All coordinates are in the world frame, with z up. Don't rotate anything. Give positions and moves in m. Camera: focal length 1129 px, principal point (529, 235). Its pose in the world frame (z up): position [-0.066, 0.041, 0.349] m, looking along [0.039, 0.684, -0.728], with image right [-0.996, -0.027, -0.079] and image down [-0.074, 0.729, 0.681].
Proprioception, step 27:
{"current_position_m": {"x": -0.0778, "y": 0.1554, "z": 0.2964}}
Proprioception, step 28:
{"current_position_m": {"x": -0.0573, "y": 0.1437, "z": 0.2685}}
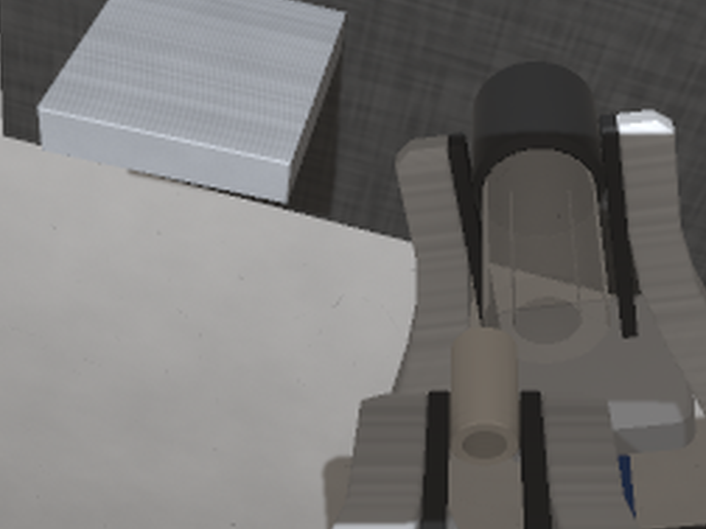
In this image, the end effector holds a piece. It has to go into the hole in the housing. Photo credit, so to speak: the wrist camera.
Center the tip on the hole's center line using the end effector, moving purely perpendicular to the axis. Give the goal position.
{"x": -0.0650, "y": 0.1437, "z": 0.2676}
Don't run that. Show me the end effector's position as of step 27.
{"x": -0.0778, "y": 0.1554, "z": 0.2964}
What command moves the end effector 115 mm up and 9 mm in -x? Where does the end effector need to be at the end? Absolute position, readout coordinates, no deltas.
{"x": -0.0663, "y": 0.1437, "z": 0.3835}
